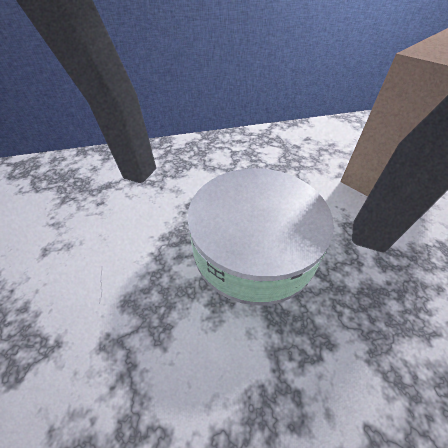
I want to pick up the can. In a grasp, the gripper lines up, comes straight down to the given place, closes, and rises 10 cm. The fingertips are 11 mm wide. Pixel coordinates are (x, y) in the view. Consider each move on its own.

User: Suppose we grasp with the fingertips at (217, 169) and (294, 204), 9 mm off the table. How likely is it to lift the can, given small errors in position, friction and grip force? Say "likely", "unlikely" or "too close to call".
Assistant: unlikely

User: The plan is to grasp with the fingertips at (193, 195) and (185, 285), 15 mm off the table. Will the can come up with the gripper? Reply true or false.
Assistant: false
